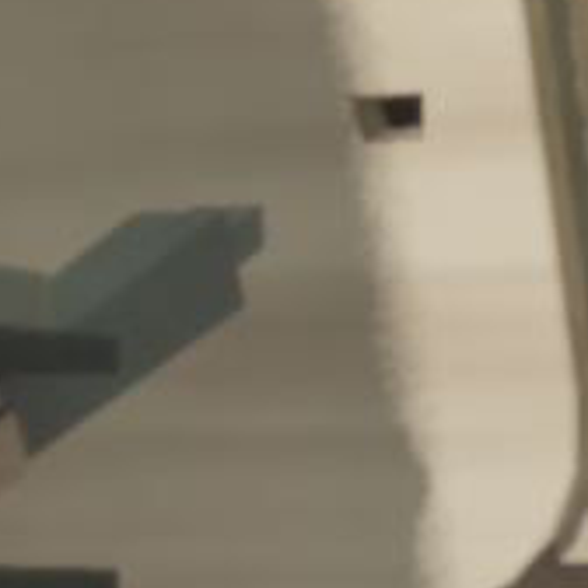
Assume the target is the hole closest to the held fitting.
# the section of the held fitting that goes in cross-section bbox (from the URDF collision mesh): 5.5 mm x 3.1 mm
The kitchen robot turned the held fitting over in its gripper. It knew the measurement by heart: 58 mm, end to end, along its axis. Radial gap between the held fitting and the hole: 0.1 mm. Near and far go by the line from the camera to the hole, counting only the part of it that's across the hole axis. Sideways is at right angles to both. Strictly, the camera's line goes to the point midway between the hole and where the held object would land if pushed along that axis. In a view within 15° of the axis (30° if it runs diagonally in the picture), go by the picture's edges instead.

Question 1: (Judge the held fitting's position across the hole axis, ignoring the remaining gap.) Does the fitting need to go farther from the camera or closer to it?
Closer to the camera, by 10.2 mm.

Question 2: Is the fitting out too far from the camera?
Yes

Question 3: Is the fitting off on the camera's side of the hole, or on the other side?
the other side

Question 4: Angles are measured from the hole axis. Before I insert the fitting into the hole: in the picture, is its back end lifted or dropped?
Dropped

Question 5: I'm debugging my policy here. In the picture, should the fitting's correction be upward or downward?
Upward

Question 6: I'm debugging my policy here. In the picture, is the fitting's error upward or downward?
Downward

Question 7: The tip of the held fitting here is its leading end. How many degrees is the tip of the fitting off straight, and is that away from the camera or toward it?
4.1°, toward the camera

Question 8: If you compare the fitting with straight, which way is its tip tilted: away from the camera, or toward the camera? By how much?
Toward the camera, 4.1 degrees

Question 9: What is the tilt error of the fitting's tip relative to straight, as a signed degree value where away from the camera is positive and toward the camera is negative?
-4.1°
